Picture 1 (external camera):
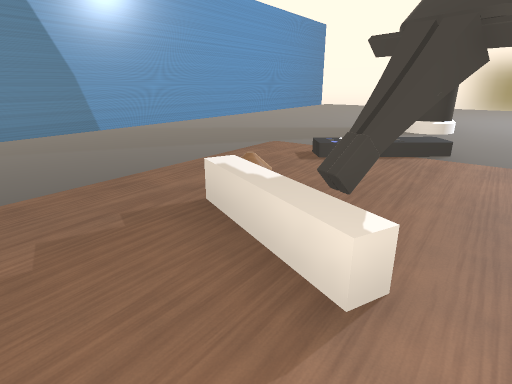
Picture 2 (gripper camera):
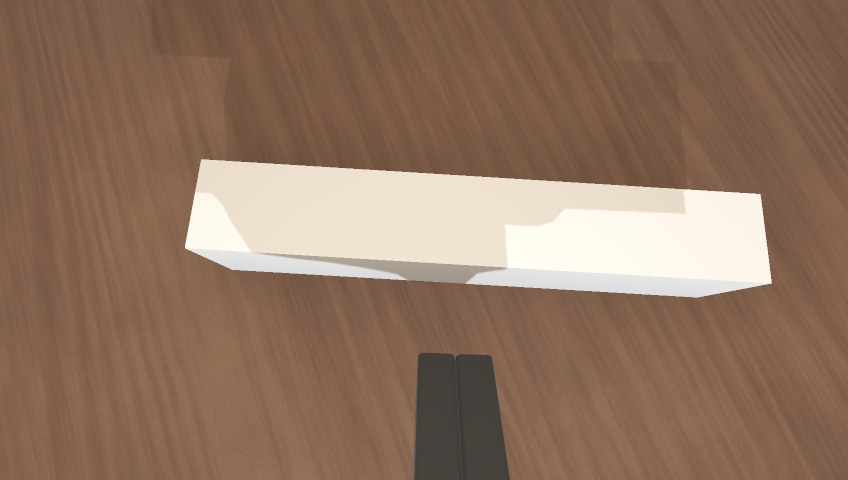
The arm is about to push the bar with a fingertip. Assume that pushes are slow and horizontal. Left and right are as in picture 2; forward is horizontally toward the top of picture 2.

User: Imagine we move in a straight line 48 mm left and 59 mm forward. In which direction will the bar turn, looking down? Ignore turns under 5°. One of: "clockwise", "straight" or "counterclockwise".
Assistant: clockwise

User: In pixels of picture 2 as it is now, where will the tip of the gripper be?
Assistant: [271, 151]

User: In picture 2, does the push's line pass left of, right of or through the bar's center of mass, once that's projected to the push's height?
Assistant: Left of it

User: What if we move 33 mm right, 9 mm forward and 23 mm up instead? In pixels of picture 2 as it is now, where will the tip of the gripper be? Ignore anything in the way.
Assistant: [623, 338]

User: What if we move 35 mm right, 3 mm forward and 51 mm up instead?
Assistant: [741, 375]

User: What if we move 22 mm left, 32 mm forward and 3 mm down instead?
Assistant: [365, 251]
